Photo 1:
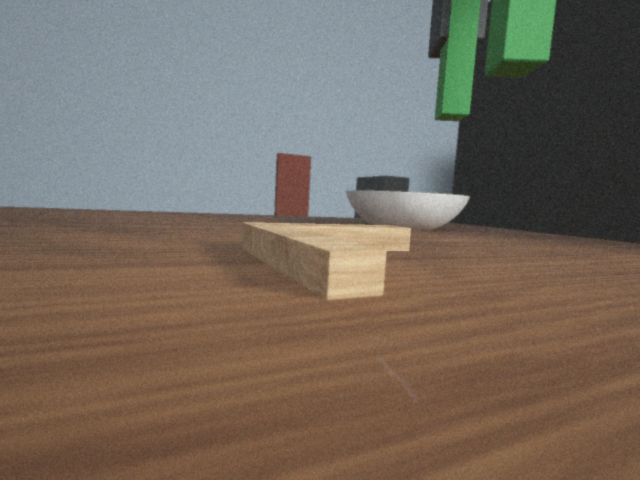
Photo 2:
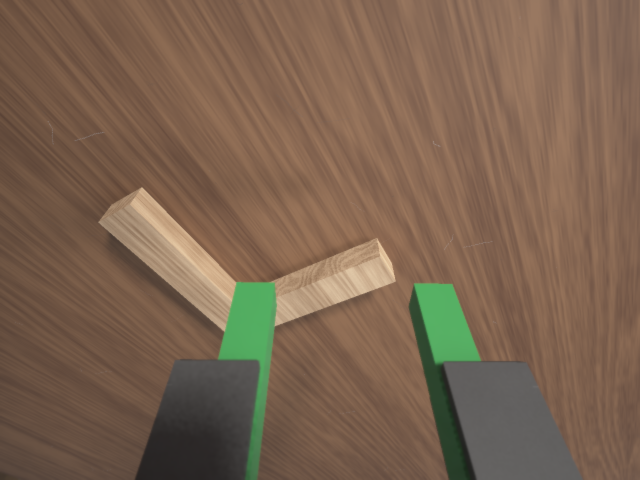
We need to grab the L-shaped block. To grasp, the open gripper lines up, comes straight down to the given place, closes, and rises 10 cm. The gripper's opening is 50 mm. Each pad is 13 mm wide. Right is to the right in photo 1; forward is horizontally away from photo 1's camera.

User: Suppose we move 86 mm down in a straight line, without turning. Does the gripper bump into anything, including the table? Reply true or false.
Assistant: true
